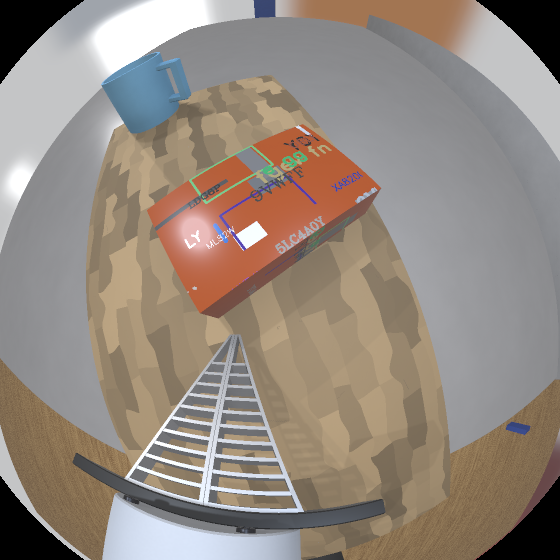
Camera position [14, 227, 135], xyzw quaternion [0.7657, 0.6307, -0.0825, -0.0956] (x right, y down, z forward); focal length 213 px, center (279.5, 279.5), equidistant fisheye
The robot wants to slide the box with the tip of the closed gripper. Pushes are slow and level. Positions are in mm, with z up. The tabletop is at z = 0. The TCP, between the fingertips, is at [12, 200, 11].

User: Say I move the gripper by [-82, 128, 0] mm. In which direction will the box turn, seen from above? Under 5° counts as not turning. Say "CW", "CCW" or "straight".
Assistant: straight

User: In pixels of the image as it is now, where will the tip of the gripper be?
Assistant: [386, 194]
